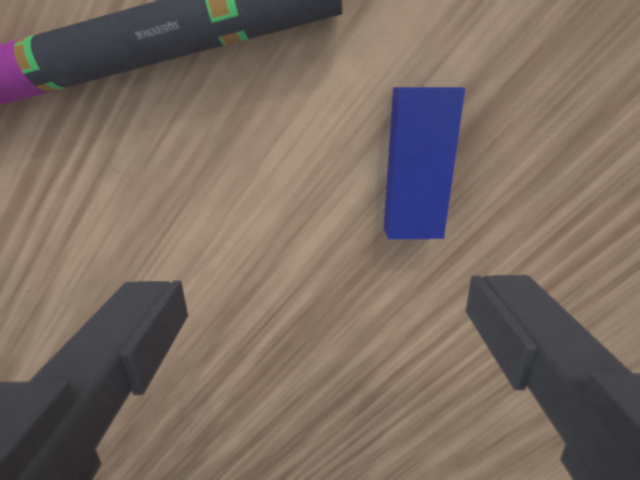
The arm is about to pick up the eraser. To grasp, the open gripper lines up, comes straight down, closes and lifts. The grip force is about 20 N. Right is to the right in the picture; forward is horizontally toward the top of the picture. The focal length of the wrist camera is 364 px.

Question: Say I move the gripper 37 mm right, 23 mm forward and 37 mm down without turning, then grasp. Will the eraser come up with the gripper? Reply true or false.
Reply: false

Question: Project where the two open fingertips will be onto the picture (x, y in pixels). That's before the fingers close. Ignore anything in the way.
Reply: [324, 178] and [550, 174]

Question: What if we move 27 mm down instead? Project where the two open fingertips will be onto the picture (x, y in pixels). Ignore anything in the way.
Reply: [213, 254] and [438, 250]

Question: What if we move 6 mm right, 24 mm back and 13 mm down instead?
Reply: [228, 339] and [459, 335]

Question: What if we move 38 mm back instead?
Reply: [203, 402] and [447, 399]

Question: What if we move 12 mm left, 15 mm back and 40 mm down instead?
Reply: [194, 273] and [390, 270]

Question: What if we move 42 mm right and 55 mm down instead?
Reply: [336, 224] and [522, 220]

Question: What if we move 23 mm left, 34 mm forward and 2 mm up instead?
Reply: [60, 172] and [393, 165]
